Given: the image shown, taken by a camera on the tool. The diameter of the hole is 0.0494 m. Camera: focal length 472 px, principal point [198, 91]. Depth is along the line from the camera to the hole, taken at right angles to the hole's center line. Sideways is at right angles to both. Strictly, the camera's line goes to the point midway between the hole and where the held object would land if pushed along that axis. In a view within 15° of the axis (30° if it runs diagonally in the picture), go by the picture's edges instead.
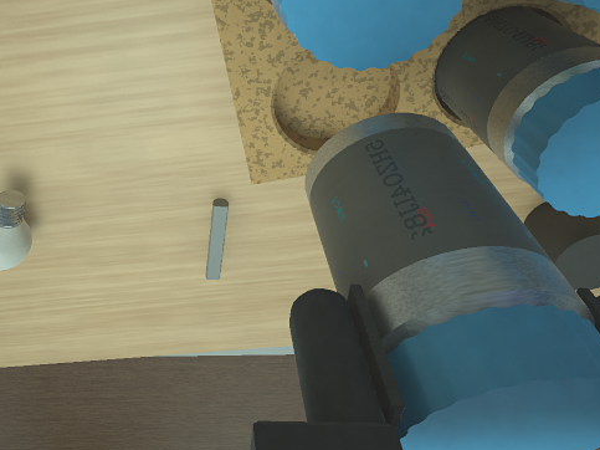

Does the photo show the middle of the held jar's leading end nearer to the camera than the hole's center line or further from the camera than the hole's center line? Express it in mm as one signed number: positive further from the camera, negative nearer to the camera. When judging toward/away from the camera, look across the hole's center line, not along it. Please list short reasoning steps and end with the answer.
Leading end at [378, 169], hole at [337, 101]
Gap along the axis ≈ 47.7 mm
Pushed straight in, it lands at [338, 95]
Its miss has a component of 4.9 px nearer to the camera
Scale that way ≈ 2.2 px/mm
Offset = 4.9 / 2.2 = 2.2 mm
Answer: -2.2
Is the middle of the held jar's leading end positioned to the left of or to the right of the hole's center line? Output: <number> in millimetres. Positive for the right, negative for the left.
1.4
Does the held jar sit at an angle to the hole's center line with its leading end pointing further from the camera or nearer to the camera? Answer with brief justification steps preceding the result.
If it were straight, the held jar would be seen about 41° from end-on
It's seen about 49° from end-on
Its rear end leans 49 - 41 = 8° further from the camera, so its leading end points nearer to the camera
Answer: Nearer
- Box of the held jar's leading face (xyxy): [309, 114, 449, 216]
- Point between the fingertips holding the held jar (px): [458, 310]
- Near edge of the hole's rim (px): [310, 51]
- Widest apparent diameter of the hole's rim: 130 px
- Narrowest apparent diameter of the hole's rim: 107 px
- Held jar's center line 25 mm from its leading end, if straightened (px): [411, 228]
